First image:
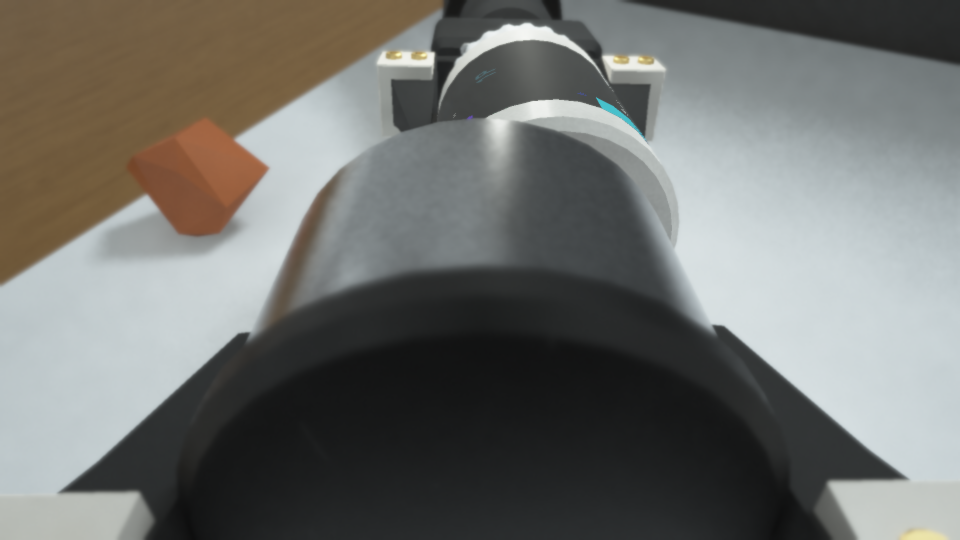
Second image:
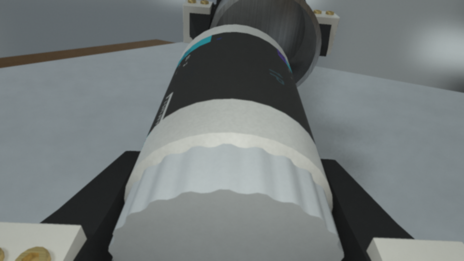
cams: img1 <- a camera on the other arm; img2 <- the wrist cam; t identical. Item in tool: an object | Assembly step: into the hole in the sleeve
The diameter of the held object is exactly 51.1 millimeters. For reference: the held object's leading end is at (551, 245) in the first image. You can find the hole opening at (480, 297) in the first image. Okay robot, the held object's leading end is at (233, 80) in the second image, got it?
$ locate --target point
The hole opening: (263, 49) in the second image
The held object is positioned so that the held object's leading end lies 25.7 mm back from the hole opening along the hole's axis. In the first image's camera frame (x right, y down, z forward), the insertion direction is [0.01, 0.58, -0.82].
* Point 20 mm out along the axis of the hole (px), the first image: (479, 230)
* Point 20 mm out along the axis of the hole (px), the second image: (266, 63)
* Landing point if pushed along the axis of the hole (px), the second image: (234, 60)
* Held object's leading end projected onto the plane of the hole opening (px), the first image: (568, 330)
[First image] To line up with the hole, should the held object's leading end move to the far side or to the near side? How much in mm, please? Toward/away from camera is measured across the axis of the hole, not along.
8.8 mm to the near side
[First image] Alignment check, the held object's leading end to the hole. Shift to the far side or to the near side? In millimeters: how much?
8.8 mm to the near side
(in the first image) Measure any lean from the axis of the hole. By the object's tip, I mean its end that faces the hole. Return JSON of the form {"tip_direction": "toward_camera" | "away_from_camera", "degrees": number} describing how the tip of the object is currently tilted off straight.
{"tip_direction": "toward_camera", "degrees": 2}
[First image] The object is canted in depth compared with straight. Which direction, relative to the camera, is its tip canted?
Toward the camera
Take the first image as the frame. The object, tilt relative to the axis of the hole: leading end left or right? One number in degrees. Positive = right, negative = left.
1
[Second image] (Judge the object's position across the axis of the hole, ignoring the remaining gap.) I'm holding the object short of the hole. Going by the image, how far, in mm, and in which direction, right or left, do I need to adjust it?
15.2 mm, right
